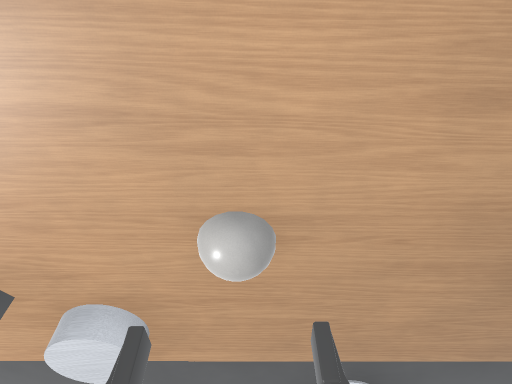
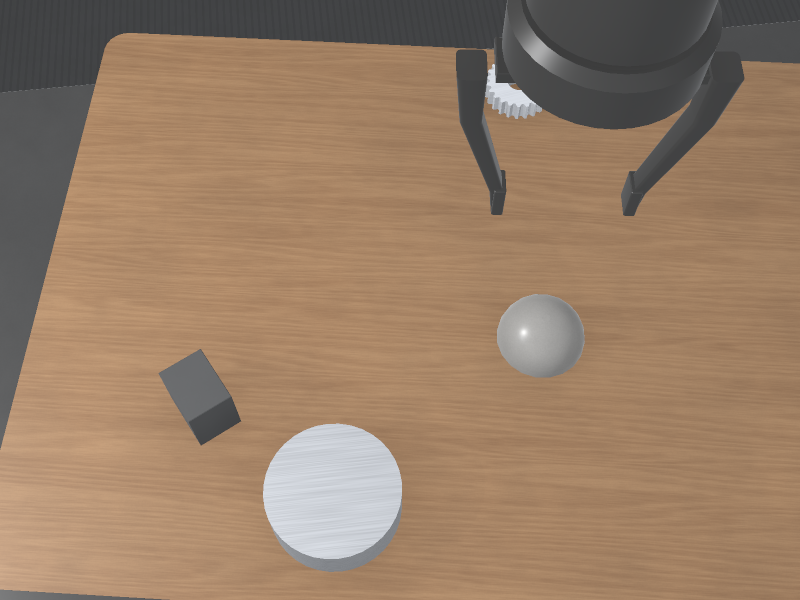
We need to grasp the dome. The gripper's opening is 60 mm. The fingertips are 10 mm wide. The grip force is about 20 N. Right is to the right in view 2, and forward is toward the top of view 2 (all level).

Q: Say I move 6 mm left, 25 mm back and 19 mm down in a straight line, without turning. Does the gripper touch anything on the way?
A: No.
